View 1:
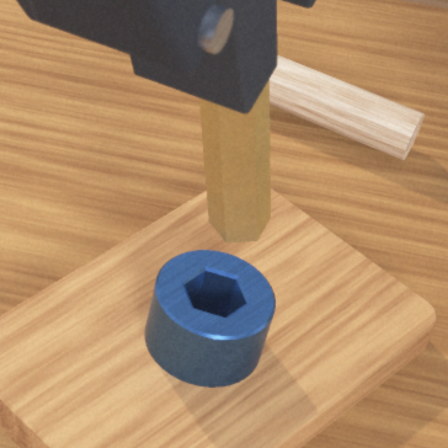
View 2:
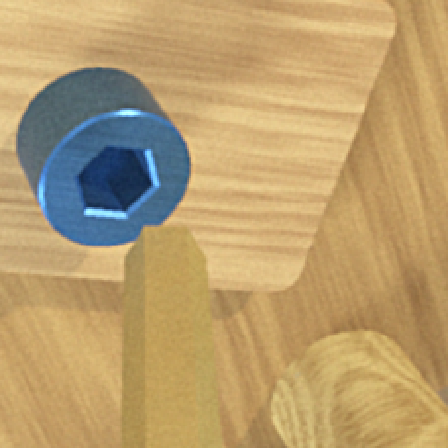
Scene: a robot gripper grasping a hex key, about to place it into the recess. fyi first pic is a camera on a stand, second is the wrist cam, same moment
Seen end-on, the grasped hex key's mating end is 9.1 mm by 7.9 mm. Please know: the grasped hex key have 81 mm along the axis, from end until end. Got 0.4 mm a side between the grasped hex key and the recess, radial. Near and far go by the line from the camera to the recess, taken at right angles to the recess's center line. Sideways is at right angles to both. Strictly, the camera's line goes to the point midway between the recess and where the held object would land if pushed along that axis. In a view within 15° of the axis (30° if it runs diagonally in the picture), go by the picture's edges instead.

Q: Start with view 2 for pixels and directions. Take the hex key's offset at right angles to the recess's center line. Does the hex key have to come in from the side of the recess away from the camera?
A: Yes
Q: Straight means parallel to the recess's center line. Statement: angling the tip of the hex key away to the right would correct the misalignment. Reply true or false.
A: false
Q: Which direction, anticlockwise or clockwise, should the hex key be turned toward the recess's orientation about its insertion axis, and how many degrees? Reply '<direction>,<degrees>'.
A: clockwise,17
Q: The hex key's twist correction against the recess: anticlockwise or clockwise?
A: The twist correction is clockwise.
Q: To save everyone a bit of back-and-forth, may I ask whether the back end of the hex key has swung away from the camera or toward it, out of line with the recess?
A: Toward
